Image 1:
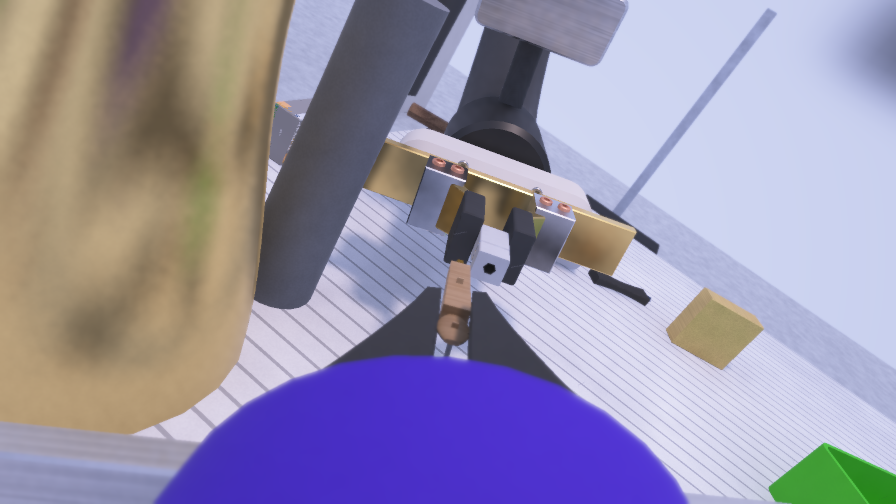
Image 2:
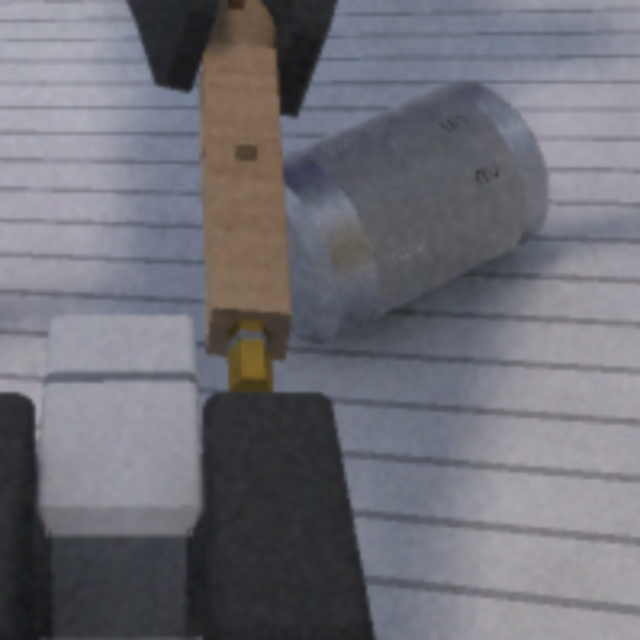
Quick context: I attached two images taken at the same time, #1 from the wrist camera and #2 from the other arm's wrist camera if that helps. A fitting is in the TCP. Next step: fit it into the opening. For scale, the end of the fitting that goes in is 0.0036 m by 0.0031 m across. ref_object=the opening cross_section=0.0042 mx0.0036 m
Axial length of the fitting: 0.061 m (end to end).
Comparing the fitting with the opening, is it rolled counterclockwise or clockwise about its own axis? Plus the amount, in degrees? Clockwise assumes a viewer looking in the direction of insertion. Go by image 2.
5 deg counterclockwise
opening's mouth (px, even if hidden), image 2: (122, 375)
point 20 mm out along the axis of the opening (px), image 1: (488, 299)
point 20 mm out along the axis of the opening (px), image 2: (123, 246)
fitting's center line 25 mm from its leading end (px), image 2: (242, 194)
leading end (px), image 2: (251, 392)
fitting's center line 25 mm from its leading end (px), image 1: (457, 289)
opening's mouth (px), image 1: (489, 268)
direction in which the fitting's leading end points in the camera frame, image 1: [0.05, -0.28, 0.96]
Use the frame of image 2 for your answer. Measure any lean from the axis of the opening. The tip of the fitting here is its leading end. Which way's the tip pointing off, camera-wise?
Away from the camera.
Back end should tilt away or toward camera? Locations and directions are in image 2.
away
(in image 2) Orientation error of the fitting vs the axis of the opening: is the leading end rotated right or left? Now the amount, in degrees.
2 deg left
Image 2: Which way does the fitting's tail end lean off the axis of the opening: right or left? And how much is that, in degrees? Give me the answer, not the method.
2 deg right
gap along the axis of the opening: 0.4 mm
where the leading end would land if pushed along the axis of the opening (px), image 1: (459, 263)
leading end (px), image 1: (459, 264)
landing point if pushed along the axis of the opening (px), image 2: (251, 395)
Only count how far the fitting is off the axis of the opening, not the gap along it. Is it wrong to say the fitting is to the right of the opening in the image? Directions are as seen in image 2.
No
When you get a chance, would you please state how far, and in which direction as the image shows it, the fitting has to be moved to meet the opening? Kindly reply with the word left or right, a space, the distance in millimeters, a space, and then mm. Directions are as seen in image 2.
left 9.9 mm
